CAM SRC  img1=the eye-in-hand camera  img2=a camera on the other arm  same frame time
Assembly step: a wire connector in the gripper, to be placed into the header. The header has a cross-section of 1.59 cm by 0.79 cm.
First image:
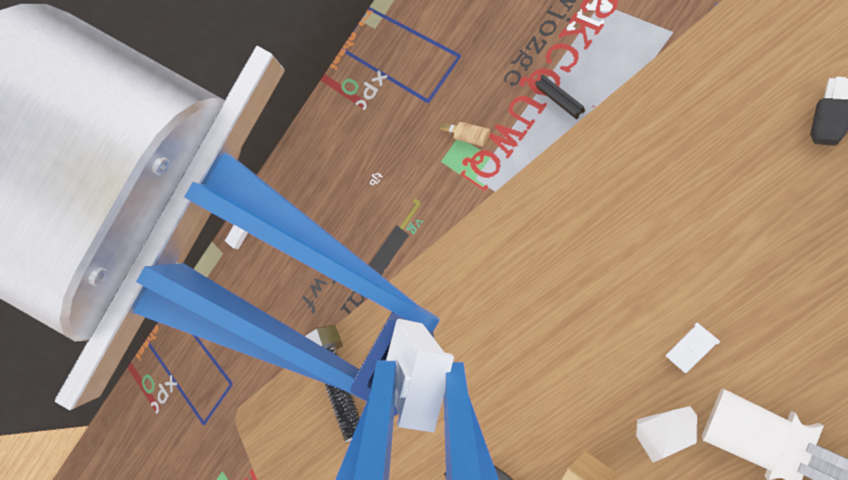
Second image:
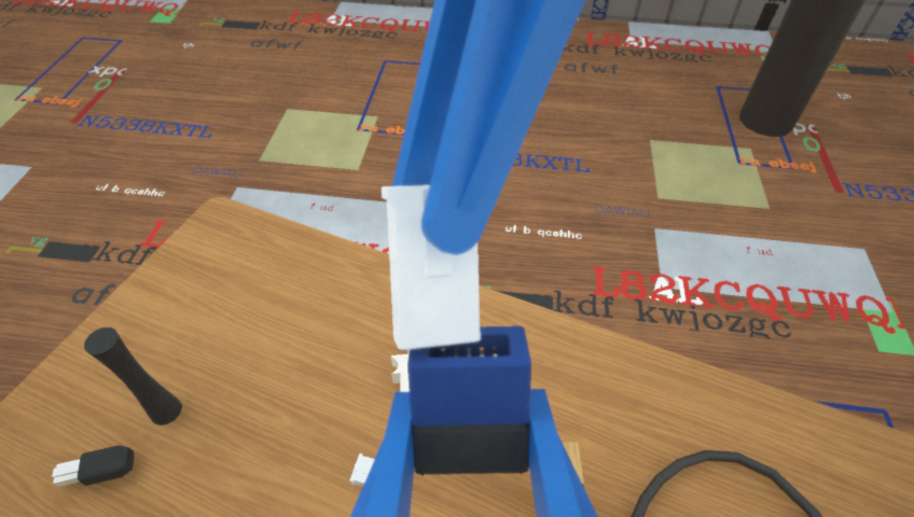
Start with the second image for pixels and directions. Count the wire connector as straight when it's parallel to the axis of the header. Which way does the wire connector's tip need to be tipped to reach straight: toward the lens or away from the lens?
Away from the lens, by 13°.

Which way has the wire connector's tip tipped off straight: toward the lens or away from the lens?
Toward the lens, by 13°.

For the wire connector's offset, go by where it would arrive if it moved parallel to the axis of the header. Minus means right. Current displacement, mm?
6.1 mm

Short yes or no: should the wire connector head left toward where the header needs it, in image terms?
No
